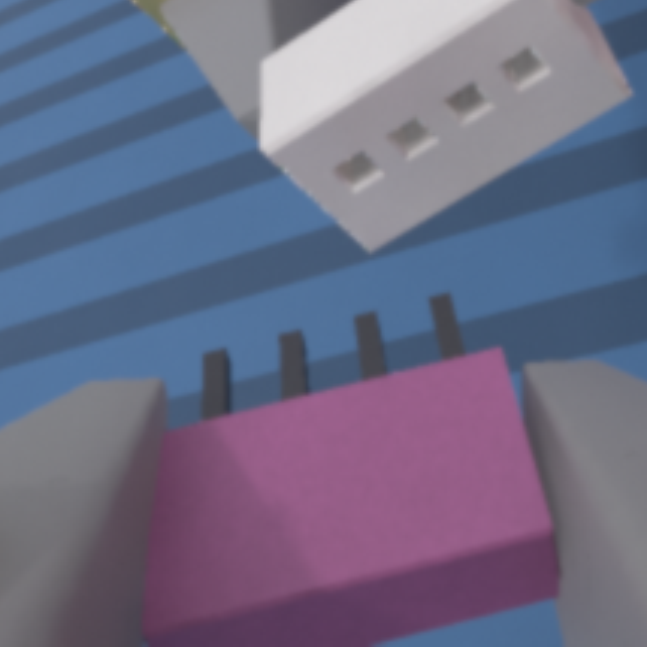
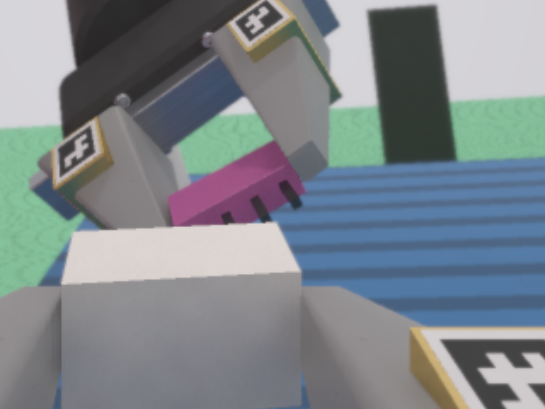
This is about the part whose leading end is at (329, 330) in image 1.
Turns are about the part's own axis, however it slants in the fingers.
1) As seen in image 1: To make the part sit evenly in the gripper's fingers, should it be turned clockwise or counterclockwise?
clockwise
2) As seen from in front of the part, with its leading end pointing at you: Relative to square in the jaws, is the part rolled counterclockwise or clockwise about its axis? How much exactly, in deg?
10° clockwise
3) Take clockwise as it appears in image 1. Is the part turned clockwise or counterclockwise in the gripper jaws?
counterclockwise
